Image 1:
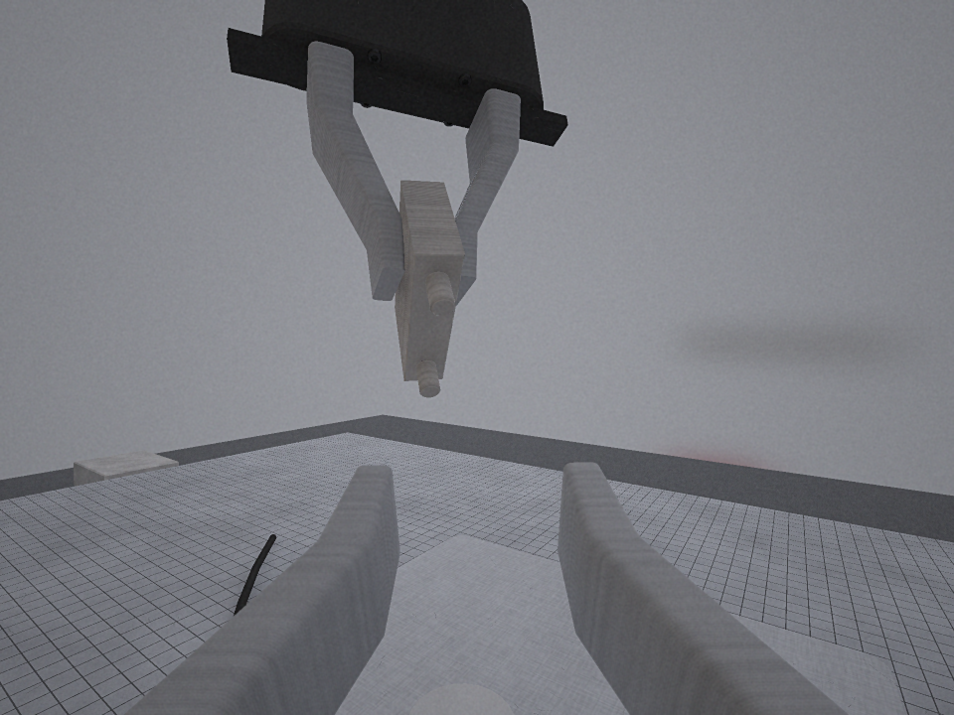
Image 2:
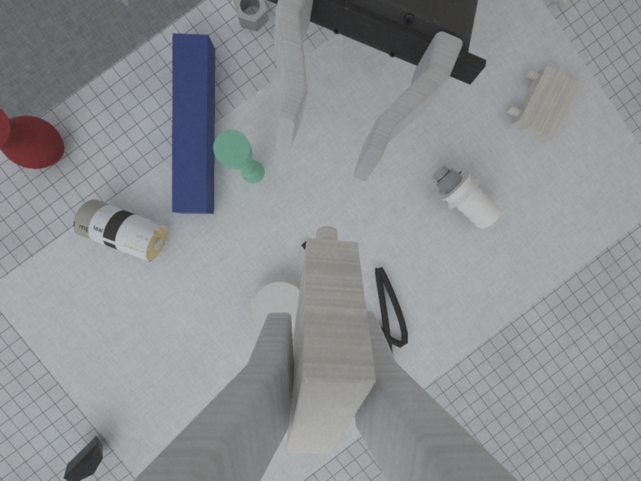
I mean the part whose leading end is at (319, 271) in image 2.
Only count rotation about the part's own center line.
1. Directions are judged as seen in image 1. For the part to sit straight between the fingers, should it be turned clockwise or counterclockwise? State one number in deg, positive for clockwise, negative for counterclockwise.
8
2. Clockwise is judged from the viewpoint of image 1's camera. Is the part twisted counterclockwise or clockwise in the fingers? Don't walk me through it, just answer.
Counterclockwise
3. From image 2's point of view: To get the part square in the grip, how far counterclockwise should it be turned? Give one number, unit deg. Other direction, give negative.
8
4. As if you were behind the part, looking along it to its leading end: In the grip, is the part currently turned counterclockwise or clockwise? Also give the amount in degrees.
Clockwise, 8 deg
